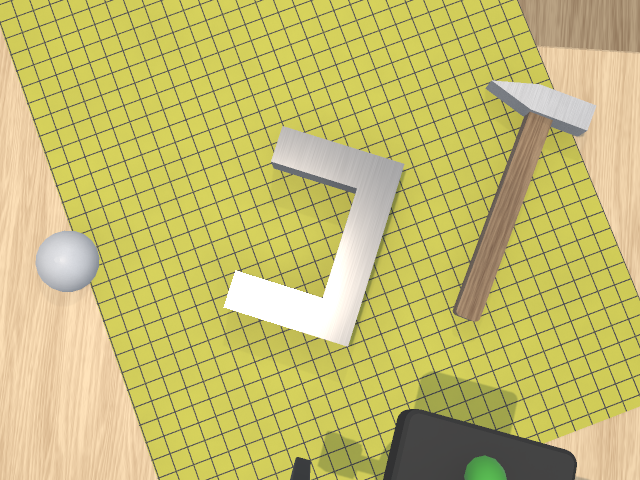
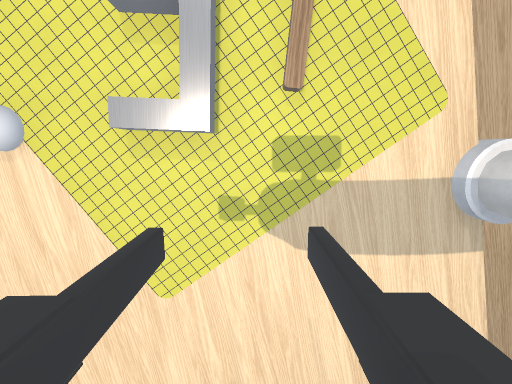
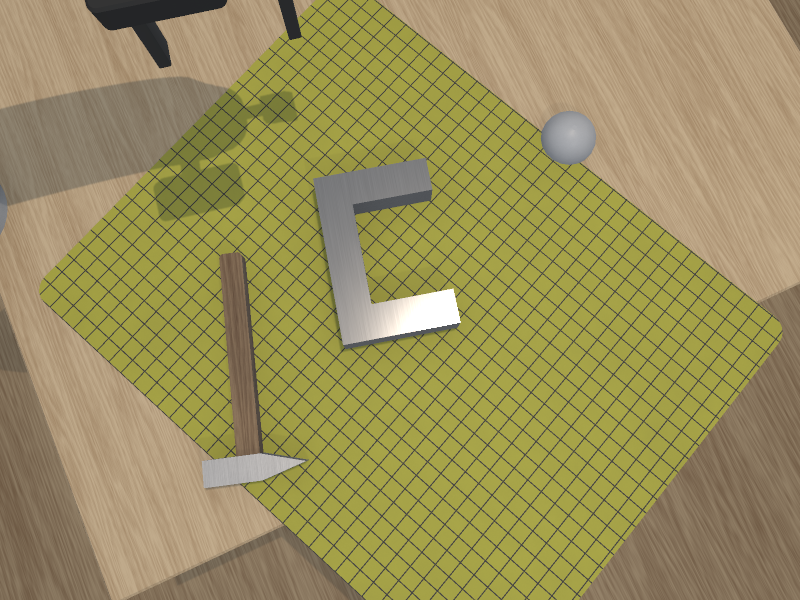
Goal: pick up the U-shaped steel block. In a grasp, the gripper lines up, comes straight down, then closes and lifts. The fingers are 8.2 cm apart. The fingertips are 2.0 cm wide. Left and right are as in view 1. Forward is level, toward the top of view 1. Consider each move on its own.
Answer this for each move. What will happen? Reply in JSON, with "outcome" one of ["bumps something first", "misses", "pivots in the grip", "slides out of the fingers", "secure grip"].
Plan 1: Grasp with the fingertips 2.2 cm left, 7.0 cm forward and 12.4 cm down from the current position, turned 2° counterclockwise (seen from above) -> {"outcome": "slides out of the fingers"}
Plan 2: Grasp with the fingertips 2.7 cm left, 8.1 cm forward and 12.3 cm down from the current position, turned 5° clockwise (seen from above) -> {"outcome": "bumps something first"}
